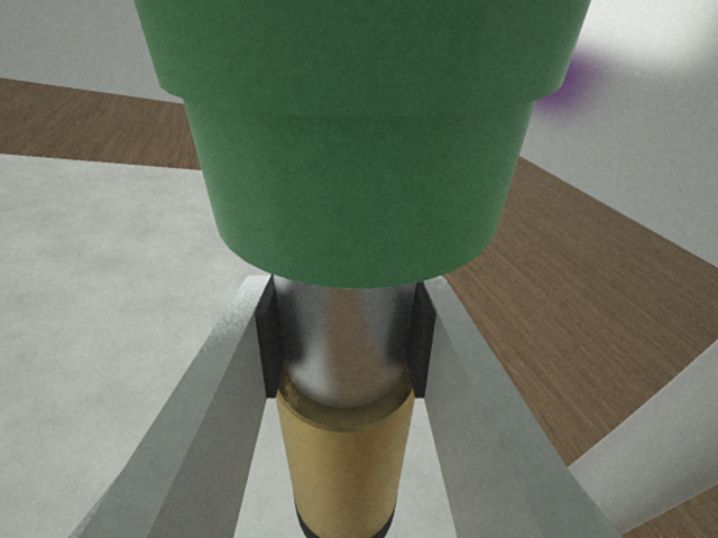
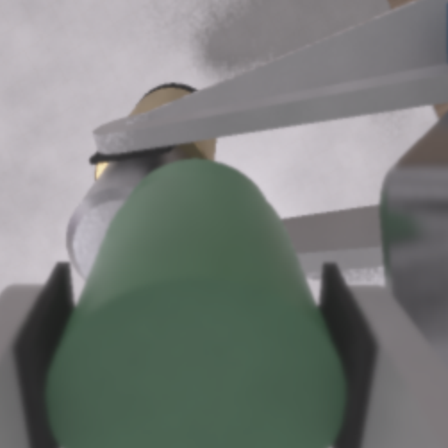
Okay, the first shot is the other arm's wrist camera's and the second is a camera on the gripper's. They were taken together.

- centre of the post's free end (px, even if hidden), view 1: (345, 167)
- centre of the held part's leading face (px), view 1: (355, 202)
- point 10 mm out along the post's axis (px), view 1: (345, 92)
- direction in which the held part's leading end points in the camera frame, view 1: [0.00, 0.80, 0.60]
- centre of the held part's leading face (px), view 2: (197, 234)
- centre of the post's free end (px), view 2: (126, 250)
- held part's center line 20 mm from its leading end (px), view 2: (197, 284)
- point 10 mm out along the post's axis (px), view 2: (117, 274)
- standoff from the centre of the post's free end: 1 mm
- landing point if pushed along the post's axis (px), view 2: (197, 232)
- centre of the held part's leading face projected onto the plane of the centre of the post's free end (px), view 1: (355, 209)

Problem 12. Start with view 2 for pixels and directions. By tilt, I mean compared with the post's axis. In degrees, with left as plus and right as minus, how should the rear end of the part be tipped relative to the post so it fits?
+2.7°

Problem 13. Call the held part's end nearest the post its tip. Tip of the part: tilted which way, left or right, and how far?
2.7° to the left

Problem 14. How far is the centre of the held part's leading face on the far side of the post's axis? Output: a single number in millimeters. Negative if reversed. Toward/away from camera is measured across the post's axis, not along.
-8

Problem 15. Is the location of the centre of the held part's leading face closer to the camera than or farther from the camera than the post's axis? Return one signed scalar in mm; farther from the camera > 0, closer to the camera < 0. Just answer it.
-8

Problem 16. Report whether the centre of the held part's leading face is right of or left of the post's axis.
right

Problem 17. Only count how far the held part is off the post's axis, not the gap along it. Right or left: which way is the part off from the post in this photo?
It's off to the right.

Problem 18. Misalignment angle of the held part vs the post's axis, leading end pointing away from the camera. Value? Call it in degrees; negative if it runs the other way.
1.2

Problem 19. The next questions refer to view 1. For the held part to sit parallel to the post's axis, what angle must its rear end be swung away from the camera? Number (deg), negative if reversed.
3.0

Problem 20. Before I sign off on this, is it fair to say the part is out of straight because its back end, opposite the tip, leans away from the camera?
No

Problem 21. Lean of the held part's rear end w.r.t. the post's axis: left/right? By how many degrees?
0.1 degrees left
